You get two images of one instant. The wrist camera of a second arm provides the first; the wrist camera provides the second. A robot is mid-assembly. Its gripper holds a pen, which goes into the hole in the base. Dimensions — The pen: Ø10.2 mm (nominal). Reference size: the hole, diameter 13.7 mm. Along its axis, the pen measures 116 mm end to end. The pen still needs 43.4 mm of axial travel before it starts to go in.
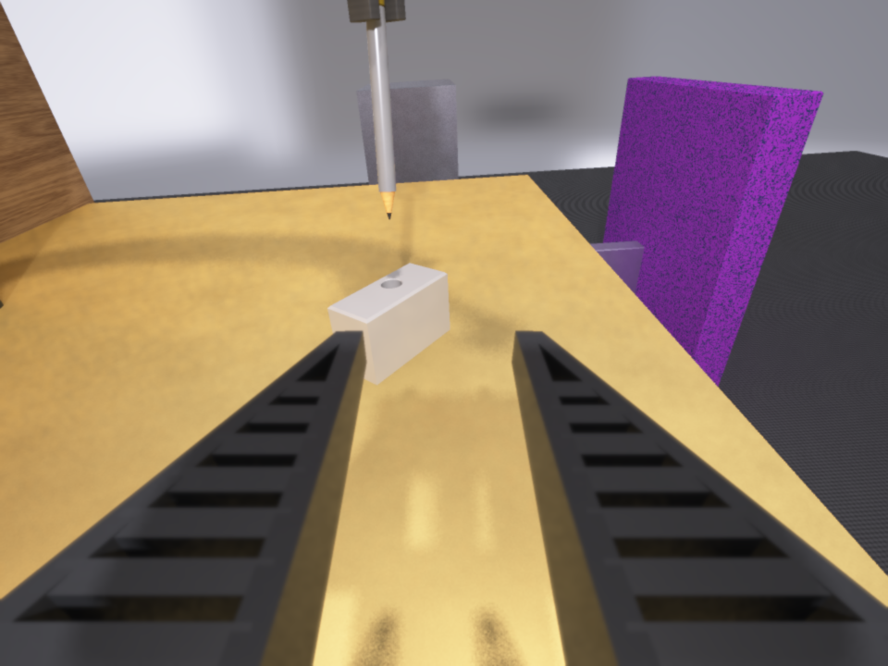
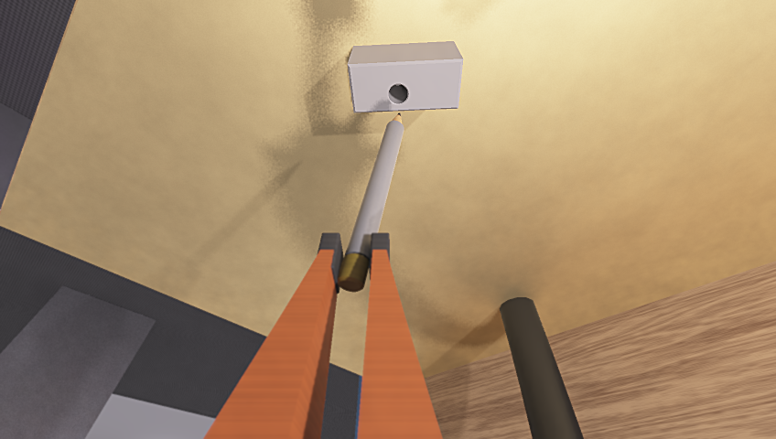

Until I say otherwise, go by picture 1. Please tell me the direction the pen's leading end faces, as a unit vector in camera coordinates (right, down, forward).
[0.03, 0.93, 0.36]
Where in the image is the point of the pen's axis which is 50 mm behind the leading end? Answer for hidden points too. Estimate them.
(383, 126)
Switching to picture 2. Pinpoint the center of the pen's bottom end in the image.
(399, 113)
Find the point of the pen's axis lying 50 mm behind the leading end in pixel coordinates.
(383, 167)
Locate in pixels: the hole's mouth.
(398, 94)
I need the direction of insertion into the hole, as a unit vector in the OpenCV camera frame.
[0.00, -0.68, 0.73]
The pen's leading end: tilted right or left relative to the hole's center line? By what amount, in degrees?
Right, 10°
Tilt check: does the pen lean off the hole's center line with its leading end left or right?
Right
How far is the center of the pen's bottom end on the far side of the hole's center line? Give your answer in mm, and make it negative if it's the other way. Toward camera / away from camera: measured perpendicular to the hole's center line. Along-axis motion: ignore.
-5.5
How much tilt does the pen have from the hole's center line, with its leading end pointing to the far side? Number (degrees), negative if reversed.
-6
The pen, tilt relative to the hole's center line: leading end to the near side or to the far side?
Near side
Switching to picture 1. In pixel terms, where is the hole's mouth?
(391, 283)
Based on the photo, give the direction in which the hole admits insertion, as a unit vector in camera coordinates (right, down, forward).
[0.05, 0.84, 0.53]
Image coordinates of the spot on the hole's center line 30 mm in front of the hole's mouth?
(385, 239)
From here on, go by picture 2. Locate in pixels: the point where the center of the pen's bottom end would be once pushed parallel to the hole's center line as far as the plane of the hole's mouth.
(398, 86)
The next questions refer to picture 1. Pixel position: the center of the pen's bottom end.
(389, 219)
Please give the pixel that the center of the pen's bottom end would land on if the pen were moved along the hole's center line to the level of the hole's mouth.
(397, 285)
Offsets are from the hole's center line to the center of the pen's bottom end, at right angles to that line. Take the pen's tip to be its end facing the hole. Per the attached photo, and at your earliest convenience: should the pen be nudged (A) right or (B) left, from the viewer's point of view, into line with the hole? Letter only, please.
B
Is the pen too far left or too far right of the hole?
right
